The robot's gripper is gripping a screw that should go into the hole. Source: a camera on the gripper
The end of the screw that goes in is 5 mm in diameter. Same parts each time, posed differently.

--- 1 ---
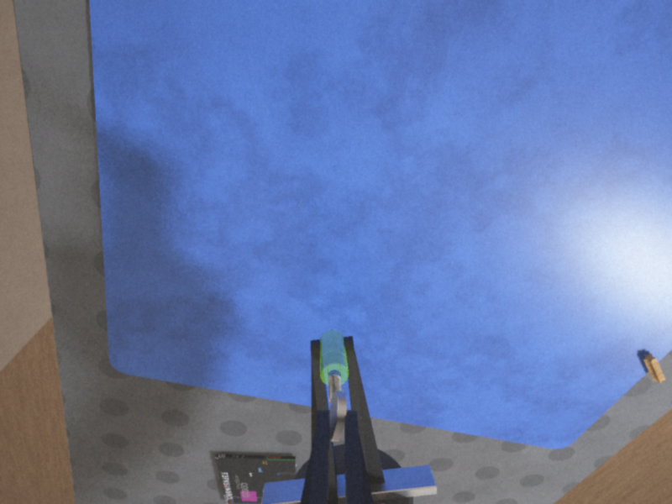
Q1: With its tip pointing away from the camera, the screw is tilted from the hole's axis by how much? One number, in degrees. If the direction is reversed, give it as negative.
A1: -9.3

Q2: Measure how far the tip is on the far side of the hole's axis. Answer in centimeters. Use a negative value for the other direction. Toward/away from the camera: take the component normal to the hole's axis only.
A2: -0.4
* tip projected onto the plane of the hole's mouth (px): (333, 367)
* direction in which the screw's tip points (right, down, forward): [-0.06, -0.47, 0.88]

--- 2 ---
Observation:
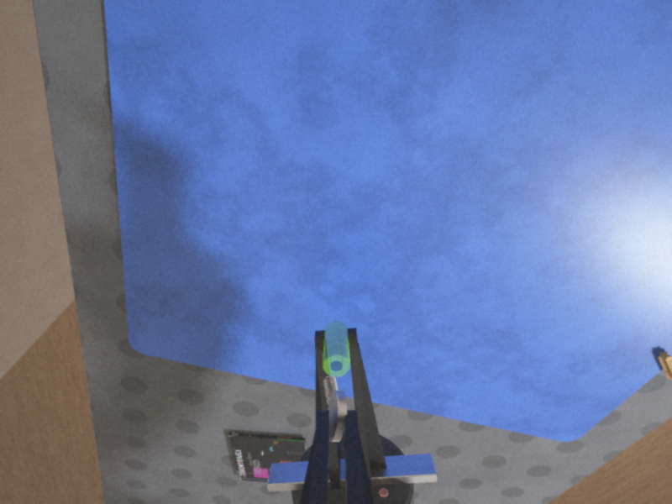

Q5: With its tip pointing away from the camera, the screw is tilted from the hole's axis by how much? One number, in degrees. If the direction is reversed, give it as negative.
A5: -4.5

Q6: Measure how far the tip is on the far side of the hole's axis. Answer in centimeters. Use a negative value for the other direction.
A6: -0.3
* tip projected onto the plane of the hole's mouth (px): (330, 360)
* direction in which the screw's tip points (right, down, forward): [-0.15, -0.43, 0.89]
